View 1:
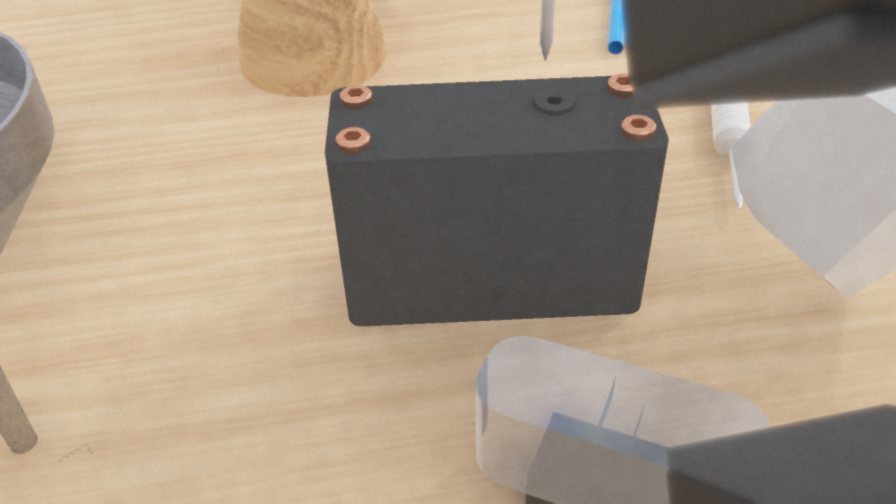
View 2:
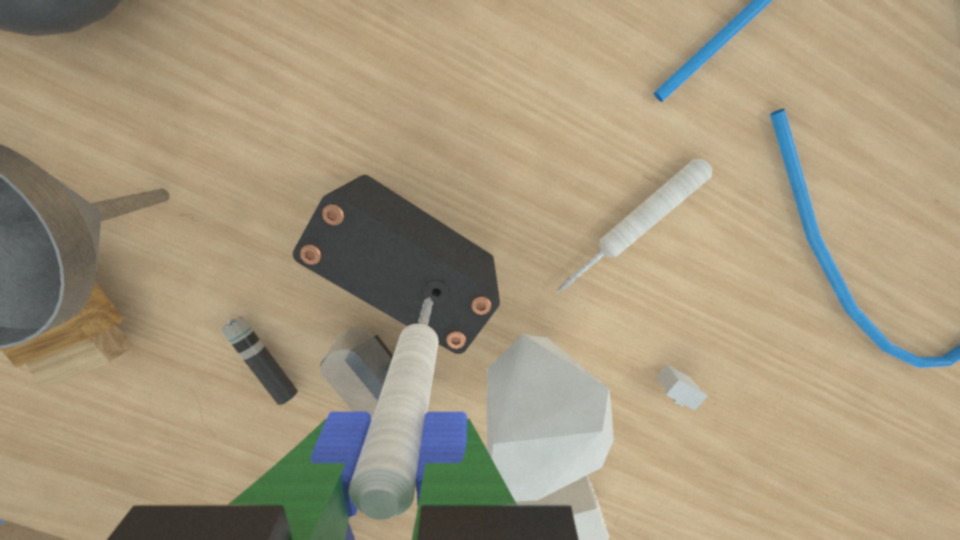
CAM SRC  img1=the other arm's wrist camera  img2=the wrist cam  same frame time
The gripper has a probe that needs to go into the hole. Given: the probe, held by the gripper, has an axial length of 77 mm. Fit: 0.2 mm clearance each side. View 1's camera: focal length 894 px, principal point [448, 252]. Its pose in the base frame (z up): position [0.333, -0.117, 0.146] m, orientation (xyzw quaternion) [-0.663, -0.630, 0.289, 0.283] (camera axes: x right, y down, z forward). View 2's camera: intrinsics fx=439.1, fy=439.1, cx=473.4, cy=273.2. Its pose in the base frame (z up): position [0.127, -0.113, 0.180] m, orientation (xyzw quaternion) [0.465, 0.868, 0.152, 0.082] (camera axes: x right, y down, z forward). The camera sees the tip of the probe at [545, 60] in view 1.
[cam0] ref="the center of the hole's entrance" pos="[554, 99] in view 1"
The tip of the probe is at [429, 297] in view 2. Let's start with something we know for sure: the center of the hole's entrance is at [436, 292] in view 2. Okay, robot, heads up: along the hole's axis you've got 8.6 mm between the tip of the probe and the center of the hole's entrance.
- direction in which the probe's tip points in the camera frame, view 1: [0.03, 0.74, 0.67]

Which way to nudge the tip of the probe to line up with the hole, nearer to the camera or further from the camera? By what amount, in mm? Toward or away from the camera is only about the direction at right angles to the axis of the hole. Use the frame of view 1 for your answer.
nearer, 0.5 mm
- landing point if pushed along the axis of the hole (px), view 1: [543, 97]
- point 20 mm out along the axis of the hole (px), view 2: [430, 319]
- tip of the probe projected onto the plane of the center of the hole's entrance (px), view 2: [431, 287]
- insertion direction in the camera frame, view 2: [0.00, -0.34, 0.94]
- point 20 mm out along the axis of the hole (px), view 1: [560, 8]
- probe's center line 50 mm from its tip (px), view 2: [405, 394]
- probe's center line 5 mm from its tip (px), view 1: [546, 37]

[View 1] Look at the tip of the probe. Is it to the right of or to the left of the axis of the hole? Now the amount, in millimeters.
left, 2.3 mm

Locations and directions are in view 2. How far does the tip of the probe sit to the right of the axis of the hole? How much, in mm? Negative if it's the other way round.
-1.8

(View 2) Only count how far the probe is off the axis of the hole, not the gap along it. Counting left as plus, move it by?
-1.8 mm

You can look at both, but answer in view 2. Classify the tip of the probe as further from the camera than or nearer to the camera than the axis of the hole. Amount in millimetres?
nearer, 1.5 mm

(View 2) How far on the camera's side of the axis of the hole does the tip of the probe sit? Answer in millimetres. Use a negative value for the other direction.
1.5
